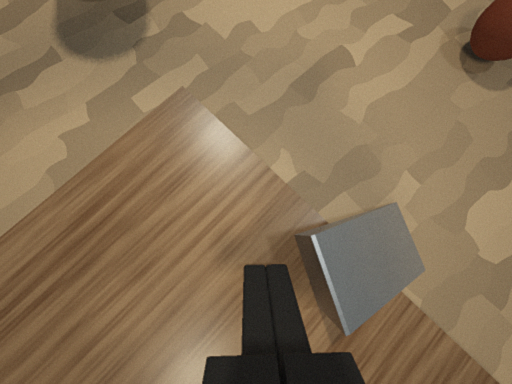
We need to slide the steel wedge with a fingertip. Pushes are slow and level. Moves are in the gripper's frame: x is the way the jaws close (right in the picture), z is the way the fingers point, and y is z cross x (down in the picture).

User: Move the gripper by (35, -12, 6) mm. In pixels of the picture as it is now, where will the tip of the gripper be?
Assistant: (321, 249)

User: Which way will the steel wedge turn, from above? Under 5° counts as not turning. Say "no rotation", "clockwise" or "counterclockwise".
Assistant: clockwise
